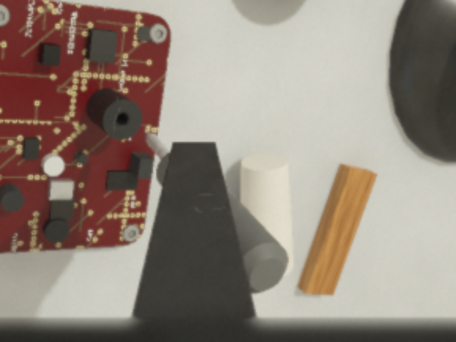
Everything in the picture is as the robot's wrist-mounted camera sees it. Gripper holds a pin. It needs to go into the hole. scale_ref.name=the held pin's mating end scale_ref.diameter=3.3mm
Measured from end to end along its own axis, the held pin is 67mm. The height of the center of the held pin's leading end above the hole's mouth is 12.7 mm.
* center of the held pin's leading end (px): [146, 132]
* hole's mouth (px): [123, 119]
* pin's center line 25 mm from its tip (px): [180, 173]
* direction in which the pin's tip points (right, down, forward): [-0.39, -0.41, 0.82]
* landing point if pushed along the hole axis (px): [129, 121]
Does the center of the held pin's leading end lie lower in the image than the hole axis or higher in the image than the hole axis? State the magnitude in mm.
0.6 mm lower
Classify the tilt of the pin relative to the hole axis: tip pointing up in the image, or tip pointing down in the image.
up
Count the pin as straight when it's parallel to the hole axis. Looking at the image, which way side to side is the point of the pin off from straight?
Right
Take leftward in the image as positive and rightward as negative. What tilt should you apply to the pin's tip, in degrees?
3.1°
